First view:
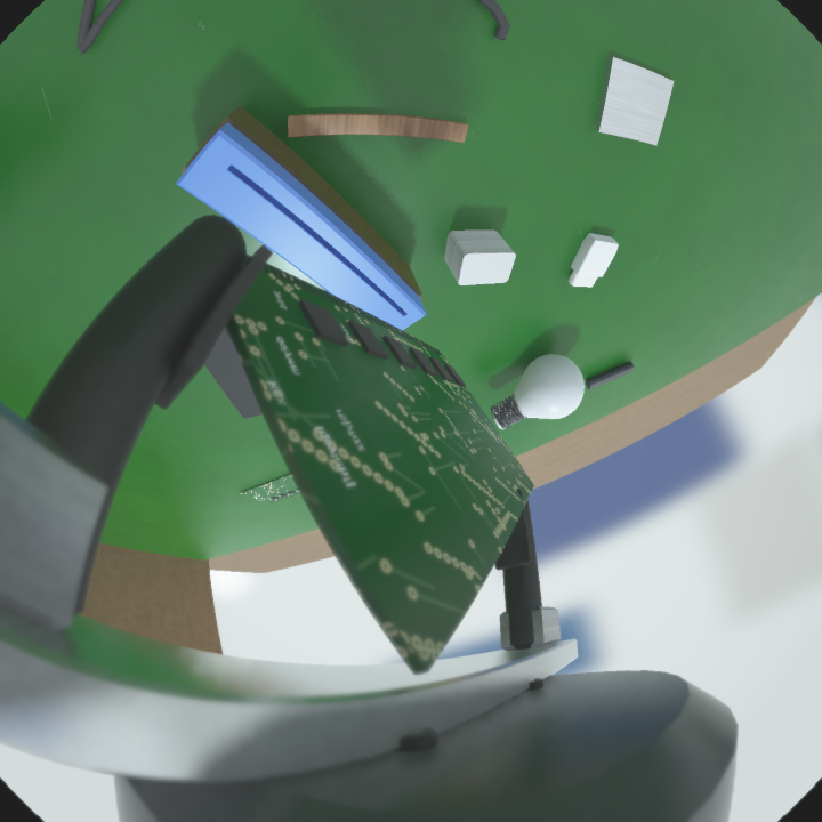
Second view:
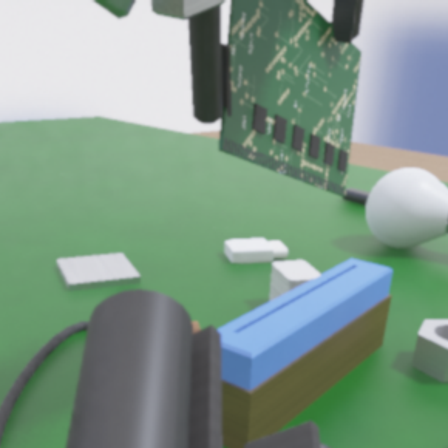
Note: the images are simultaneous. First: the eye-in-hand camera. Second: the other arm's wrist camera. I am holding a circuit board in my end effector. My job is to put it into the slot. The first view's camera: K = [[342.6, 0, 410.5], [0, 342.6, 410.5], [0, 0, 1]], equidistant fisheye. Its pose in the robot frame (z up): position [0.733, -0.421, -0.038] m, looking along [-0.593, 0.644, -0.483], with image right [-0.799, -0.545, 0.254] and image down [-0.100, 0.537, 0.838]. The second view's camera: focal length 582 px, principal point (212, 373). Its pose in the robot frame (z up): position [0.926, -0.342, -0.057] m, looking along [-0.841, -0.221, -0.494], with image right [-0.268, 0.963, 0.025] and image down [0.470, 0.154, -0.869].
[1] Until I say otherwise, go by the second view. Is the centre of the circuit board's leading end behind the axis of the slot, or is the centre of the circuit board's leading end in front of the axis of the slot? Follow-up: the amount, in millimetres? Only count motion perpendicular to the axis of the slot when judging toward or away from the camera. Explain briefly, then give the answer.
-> The second view: leading end at (292, 177), slot at (303, 293)
The first view: leading end at (370, 316), slot at (332, 250)
Let g be the gap along the axis, d the offset away from the second view's camera, and s the offset to the right in the second view
s ≈ -9.1 mm
In the second view it looks 43.7 mm out along the axis: 0.93 g + 0.36 d + 0.01 s = 43.7
In the first view it looks 6.3 mm across the axis (right is positive): 0.89 d - 0.46 s = 6.3
Solving: g = 46.2 mm, d = 2.4 mm
Answer: 2.4 mm behind
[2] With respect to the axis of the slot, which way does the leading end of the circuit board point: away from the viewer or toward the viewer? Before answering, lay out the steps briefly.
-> If it were straight, the circuit board would be seen about 79° from end-on
It's seen about 99° from end-on
Its back end leans 99 - 79 = 20° away from the viewer, so its leading end points toward the viewer
Answer: toward
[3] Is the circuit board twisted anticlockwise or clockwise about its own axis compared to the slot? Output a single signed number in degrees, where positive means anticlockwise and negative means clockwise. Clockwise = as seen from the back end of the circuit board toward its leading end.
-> 1
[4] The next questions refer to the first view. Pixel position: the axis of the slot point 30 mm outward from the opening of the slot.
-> (342, 301)
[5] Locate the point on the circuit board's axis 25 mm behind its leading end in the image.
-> (422, 392)
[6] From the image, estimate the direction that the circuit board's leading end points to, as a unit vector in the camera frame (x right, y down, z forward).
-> [-0.53, -0.80, 0.28]
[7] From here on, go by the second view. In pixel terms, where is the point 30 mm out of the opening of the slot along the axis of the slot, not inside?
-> (311, 222)
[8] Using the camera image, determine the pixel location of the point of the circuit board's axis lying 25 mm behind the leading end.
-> (299, 109)
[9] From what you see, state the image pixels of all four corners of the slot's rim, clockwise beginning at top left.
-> (236, 329), (352, 265), (355, 266), (240, 330)
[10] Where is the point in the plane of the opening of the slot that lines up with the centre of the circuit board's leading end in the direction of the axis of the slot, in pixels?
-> (282, 290)
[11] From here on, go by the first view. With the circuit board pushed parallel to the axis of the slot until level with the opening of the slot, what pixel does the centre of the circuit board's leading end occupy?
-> (347, 231)
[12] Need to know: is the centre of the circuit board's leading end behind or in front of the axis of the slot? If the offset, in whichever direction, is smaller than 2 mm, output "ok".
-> in front
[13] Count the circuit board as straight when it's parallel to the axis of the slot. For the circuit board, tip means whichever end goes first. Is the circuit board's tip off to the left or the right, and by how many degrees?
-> The left, 17°
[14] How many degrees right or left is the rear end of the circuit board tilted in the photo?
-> 17° right.
